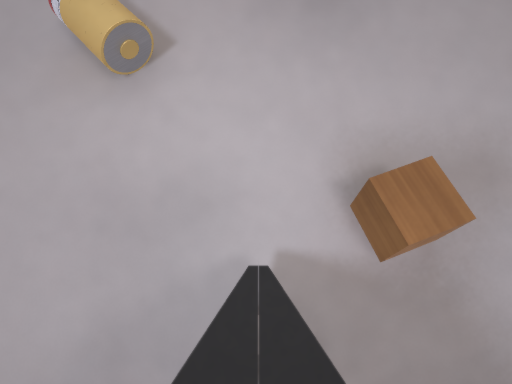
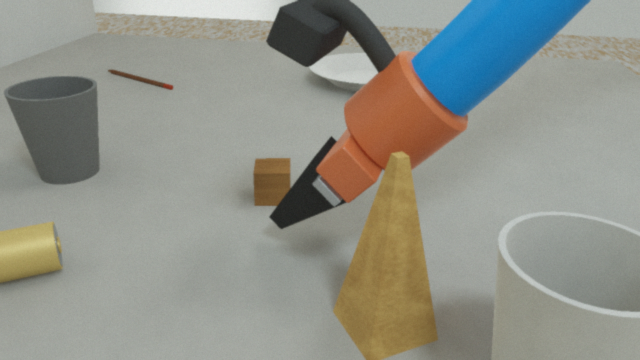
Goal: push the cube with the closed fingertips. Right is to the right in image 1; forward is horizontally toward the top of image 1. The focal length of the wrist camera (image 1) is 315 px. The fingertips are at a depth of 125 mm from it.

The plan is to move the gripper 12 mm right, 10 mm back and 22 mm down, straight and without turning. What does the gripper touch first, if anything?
The table

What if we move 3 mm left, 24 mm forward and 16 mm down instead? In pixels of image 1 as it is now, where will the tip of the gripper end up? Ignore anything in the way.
(252, 232)

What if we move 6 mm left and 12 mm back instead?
(242, 311)
